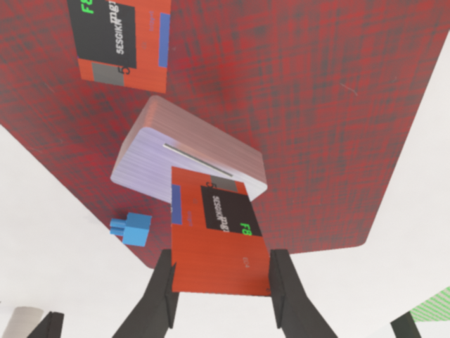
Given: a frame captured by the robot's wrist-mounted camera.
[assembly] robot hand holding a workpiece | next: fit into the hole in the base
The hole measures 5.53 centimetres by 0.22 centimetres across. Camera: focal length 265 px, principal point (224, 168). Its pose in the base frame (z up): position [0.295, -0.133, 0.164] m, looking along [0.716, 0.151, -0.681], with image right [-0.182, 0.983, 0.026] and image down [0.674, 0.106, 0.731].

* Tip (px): (209, 174)
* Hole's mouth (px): (200, 161)
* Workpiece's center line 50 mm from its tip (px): (220, 230)
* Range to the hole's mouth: 18.4 cm
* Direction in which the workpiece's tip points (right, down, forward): [-0.16, -0.60, 0.79]
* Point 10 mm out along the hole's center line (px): (200, 172)
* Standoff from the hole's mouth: 6.0 mm
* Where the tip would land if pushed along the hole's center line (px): (209, 168)
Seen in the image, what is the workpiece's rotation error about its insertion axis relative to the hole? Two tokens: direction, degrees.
anticlockwise 12
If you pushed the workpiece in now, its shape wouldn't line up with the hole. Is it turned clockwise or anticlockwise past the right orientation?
It's turned anticlockwise past it.
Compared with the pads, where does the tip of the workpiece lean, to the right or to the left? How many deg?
Left, 9 deg
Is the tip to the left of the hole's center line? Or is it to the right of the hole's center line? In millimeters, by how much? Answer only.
Right, 6.1 mm
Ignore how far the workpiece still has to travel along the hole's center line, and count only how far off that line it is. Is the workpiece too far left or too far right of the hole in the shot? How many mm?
Right, 6.1 mm
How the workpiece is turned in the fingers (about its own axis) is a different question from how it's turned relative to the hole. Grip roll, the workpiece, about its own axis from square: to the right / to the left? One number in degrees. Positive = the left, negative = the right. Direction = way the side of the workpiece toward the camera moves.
-23
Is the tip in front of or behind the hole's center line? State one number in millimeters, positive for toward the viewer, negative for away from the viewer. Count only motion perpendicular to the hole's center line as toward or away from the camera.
-6.5
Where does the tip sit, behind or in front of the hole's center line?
Behind
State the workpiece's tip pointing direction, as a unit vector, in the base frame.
[0.19, -0.11, -0.98]
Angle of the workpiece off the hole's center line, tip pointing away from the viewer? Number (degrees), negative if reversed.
10
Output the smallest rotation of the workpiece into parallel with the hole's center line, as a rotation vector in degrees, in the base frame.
[6, 11, 0]
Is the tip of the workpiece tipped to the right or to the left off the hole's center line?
Left
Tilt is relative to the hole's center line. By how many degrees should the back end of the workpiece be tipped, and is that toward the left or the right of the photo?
7°, toward the left.
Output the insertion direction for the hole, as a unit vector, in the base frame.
[0.00, 0.00, -1.00]
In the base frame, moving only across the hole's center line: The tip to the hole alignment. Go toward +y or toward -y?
-y
